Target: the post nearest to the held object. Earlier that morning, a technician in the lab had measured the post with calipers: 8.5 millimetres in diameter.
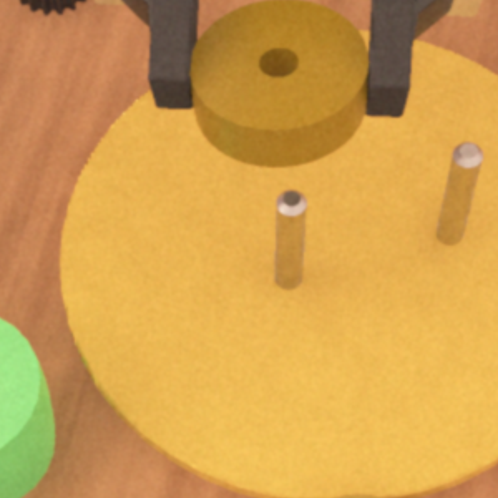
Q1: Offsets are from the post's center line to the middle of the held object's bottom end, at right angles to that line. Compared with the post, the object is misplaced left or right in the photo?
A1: Left
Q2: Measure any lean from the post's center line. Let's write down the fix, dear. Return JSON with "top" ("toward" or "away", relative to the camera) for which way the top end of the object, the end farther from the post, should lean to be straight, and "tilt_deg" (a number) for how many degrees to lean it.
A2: {"top": "toward", "tilt_deg": 6}
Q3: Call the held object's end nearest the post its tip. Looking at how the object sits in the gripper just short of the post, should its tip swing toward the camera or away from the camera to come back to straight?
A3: Its tip should swing 6° away from the camera.
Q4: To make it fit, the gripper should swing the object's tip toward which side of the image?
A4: Left
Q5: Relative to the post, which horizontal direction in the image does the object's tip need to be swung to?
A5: Left
